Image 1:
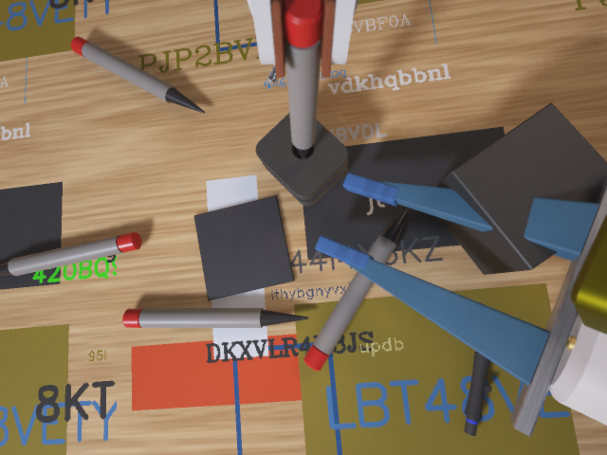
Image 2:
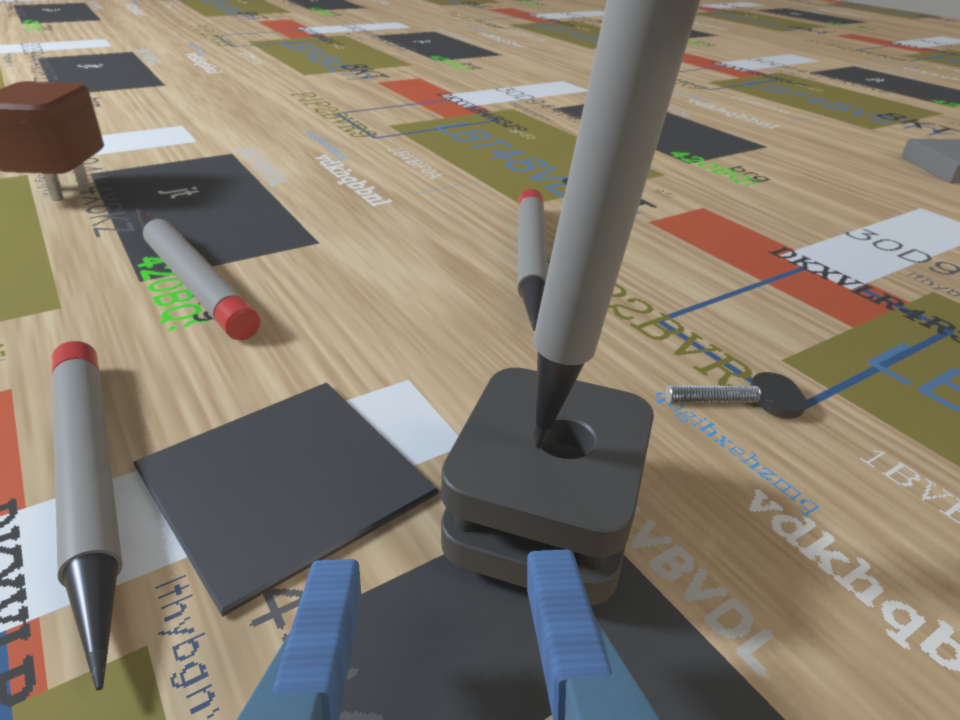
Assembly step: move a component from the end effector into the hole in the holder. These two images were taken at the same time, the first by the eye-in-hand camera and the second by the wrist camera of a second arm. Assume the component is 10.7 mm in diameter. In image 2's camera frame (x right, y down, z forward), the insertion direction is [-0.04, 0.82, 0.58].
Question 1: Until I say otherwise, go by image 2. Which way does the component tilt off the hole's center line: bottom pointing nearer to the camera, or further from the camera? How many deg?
Further, 3.9°
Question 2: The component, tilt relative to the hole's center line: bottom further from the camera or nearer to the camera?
Further
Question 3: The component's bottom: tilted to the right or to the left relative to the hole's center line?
Left
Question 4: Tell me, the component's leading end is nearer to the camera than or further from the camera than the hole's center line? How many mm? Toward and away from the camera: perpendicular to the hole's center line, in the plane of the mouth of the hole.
Nearer, 4 mm
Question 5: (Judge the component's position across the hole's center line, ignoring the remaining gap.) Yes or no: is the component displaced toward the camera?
Yes
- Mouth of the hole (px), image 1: (303, 147)
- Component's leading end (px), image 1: (303, 159)
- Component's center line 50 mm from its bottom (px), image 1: (303, 111)
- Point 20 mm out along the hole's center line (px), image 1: (298, 132)
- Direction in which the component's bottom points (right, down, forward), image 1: [0.00, 0.19, 0.98]
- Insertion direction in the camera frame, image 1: [0.11, 0.16, 0.98]
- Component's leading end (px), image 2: (538, 446)
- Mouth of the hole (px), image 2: (565, 437)
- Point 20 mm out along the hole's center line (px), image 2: (577, 354)
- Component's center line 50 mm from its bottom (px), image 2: (597, 216)
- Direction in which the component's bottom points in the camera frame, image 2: [-0.12, 0.76, 0.64]
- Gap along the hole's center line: 0 mm
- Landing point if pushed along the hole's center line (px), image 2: (538, 447)
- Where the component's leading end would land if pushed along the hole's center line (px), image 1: (303, 159)
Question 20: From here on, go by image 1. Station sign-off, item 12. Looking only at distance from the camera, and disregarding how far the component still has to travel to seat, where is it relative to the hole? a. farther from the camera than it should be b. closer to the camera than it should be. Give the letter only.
b
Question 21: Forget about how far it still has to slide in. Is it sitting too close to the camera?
Yes
